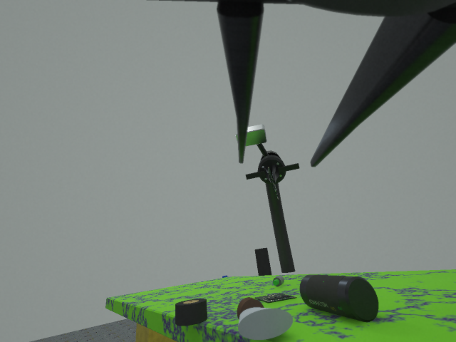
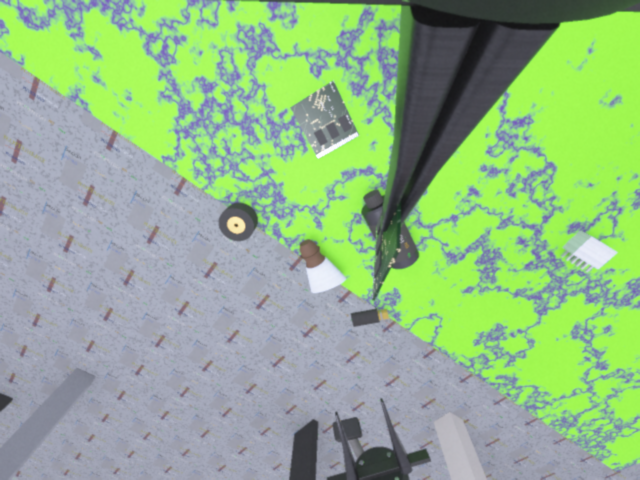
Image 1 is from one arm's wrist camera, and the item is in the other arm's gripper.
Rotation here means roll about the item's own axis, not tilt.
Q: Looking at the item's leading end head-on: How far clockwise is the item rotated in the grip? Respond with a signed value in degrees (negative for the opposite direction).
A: -6
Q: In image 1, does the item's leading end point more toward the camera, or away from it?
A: Toward
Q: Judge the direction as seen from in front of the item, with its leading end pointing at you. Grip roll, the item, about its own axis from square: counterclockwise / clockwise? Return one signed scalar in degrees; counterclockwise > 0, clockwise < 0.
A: +6
